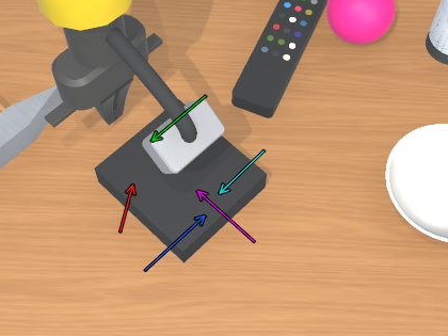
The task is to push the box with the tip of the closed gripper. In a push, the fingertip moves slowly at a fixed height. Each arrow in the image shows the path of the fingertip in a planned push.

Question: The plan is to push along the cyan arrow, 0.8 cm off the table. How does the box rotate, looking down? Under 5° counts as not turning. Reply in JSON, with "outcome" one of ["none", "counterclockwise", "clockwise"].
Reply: {"outcome": "clockwise"}
